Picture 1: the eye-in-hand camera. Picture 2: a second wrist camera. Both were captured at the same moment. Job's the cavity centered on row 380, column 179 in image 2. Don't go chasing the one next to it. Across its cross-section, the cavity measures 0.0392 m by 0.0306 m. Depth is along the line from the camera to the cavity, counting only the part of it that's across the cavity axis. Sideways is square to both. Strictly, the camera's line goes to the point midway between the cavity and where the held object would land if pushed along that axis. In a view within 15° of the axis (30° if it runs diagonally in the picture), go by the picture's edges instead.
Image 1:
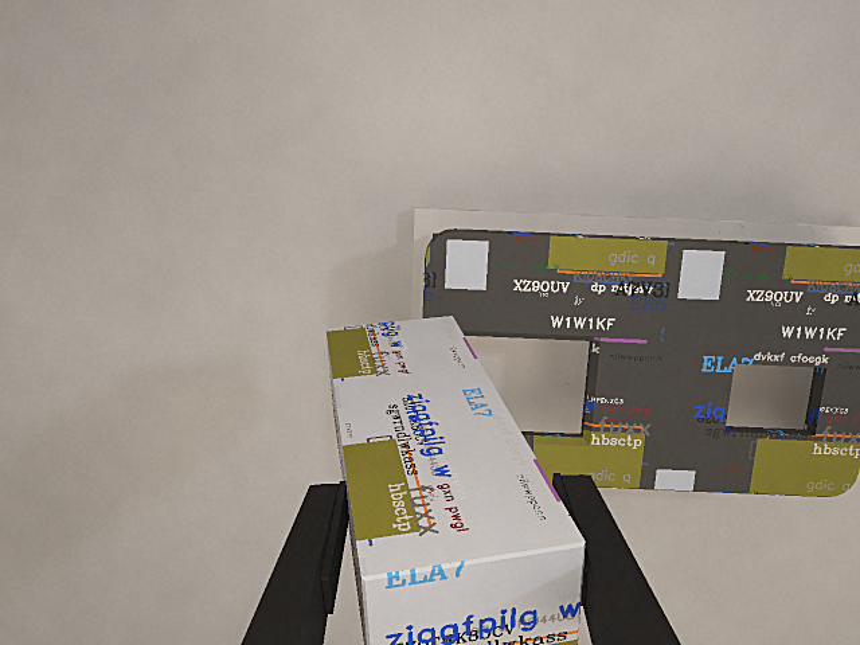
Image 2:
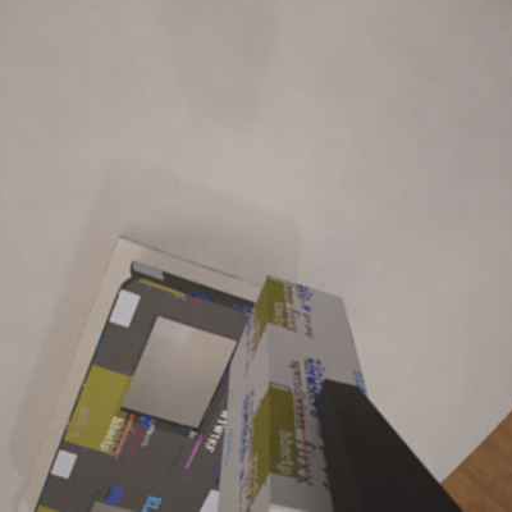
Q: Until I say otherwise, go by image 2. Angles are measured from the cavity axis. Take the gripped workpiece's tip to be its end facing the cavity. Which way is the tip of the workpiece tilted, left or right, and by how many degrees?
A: Right, 15 degrees

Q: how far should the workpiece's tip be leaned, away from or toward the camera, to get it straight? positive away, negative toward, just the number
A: +2°

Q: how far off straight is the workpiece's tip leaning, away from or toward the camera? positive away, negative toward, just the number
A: -2°

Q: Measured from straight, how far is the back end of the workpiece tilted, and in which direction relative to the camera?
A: 2°, away from the camera

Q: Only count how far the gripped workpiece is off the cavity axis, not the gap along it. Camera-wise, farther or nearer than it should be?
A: Nearer

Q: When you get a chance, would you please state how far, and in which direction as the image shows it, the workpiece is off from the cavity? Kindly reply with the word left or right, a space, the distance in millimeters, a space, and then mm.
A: right 37.1 mm

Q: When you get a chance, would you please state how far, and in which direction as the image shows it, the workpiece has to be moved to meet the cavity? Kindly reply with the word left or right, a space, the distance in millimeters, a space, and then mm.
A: left 37.1 mm

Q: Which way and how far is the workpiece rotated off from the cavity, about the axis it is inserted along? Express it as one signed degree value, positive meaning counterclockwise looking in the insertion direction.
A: +5°

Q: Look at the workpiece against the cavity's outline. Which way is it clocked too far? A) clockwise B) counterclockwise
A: B

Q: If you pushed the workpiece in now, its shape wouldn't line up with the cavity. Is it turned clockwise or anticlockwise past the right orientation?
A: It's turned anticlockwise past it.
